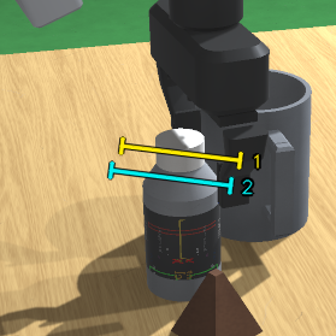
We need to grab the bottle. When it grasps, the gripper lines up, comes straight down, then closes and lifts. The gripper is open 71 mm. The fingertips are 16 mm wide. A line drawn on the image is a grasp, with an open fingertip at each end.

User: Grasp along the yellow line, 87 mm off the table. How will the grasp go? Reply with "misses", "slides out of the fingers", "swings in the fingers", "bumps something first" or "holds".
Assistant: holds
